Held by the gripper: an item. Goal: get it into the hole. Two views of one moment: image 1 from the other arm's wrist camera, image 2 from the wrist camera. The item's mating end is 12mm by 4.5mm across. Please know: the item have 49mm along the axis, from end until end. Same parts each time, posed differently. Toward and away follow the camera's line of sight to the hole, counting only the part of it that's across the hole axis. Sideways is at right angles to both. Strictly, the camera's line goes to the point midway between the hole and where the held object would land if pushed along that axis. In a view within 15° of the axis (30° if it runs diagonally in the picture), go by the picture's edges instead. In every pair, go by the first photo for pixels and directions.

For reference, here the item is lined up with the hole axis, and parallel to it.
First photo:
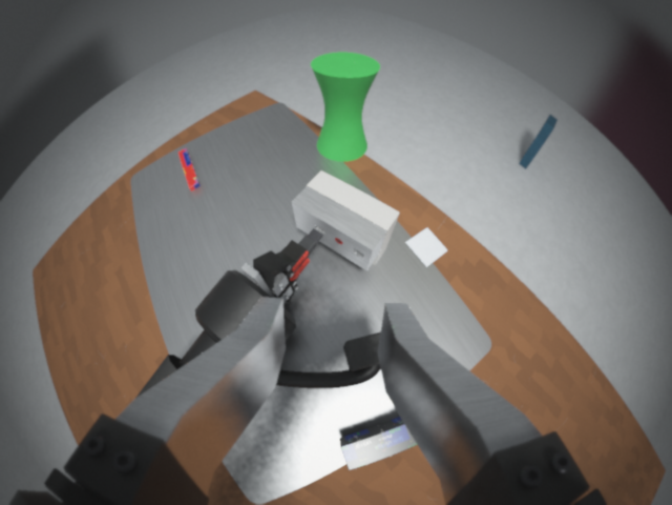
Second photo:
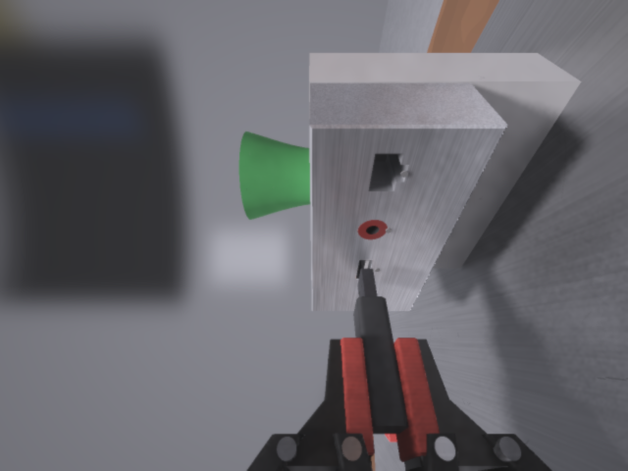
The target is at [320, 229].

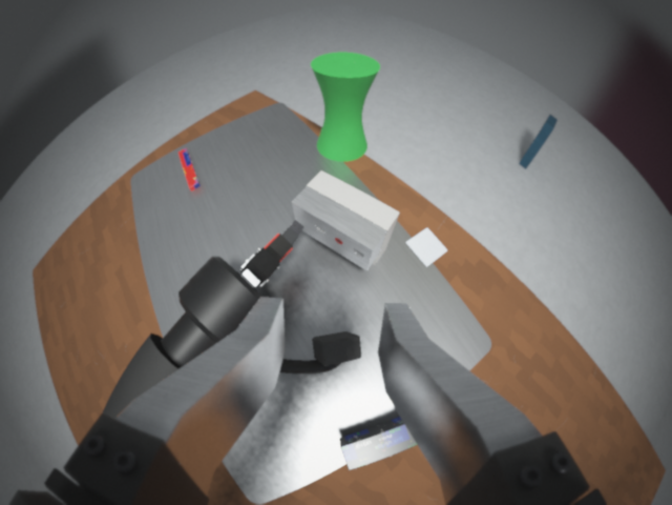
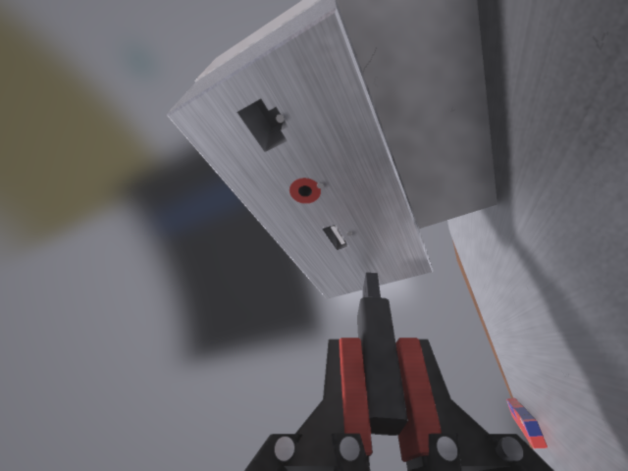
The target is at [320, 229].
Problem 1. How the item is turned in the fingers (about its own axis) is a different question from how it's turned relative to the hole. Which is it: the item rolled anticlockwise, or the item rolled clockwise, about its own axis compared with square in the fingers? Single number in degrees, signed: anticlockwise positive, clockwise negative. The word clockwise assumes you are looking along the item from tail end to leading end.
0
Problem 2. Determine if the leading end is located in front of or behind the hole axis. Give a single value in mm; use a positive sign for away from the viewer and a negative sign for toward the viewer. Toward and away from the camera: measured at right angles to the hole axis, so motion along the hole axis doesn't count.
13
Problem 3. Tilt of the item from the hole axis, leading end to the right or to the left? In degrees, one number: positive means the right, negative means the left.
-4
